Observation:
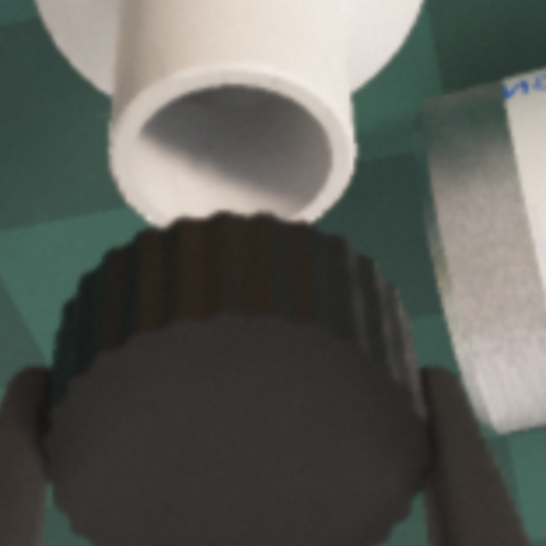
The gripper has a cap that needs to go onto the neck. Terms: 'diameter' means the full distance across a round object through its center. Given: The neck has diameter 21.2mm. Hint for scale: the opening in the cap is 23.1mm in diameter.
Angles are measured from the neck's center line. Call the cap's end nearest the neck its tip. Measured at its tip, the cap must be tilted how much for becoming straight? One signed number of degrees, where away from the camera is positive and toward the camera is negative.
-11°
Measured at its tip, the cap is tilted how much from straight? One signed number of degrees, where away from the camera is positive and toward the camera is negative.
+11°
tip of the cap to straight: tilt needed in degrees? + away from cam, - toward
-11°
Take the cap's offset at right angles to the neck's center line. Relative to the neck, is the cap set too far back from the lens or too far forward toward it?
Too far back from the lens, 2.0 mm.
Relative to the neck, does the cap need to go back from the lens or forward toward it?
Forward toward the lens, 2.0 mm.
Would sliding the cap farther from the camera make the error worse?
Yes
